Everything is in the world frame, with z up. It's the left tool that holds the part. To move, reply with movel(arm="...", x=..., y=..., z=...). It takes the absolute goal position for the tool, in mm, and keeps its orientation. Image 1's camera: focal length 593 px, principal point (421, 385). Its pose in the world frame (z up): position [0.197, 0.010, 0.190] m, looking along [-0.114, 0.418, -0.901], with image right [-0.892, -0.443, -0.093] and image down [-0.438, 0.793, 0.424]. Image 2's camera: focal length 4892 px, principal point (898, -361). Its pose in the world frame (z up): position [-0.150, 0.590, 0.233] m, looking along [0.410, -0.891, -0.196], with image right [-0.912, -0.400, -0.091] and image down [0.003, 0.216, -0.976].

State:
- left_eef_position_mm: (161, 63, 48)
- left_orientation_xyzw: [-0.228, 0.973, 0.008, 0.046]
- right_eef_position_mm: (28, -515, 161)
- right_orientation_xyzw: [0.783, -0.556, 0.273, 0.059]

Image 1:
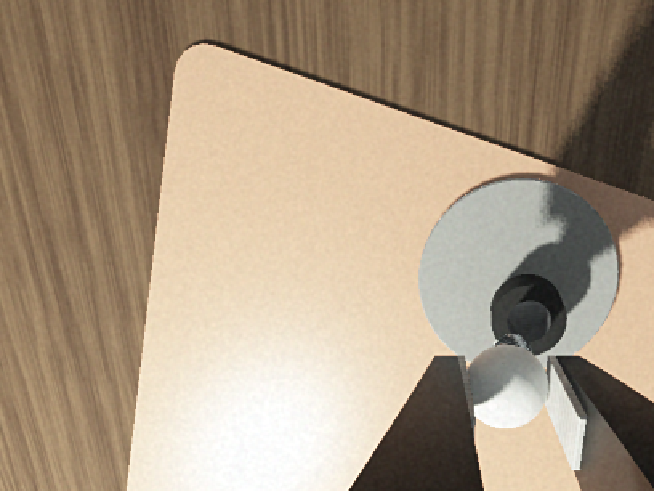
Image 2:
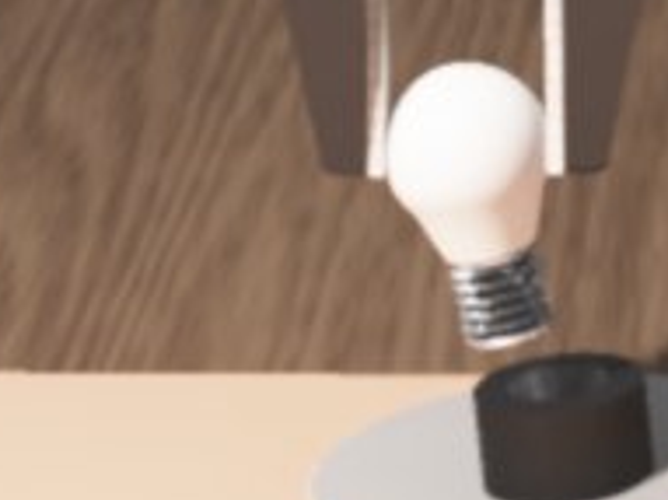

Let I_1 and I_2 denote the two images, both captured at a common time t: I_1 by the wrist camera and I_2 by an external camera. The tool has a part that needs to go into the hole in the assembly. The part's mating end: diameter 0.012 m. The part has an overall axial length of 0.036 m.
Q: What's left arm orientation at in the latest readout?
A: [-0.228, 0.973, 0.008, 0.046]

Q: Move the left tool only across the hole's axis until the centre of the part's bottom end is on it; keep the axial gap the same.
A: movel(arm="left", x=159, y=55, z=48)

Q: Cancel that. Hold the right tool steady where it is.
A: movel(arm="right", x=28, y=-515, z=161)
